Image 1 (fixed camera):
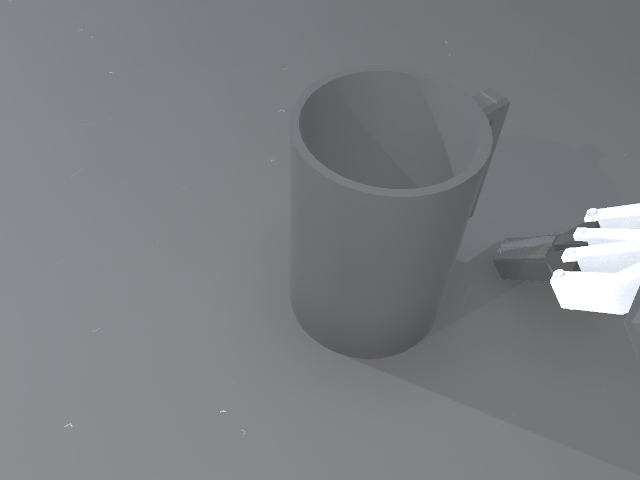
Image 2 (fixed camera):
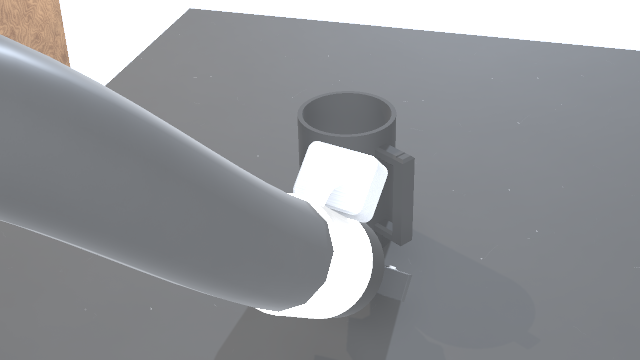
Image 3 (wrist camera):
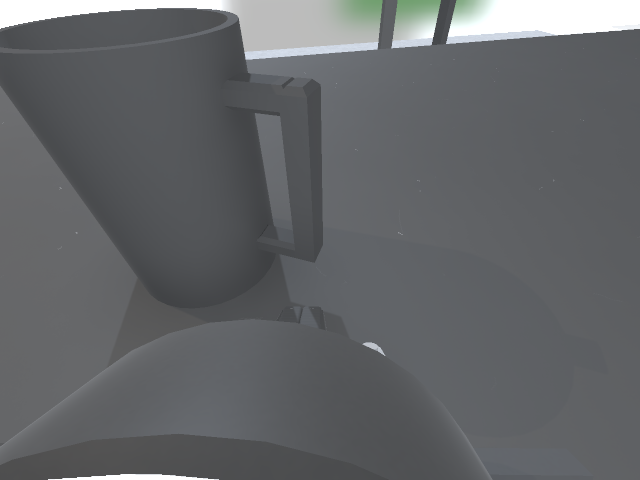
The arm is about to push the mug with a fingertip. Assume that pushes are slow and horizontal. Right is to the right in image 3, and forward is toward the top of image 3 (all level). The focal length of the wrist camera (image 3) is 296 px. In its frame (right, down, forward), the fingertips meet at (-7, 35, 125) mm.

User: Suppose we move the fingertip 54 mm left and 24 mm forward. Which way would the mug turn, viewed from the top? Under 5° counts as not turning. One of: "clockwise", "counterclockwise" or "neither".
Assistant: clockwise

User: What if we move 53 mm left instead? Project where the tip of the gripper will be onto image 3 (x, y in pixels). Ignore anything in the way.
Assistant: (178, 325)

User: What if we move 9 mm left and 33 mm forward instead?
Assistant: (287, 265)
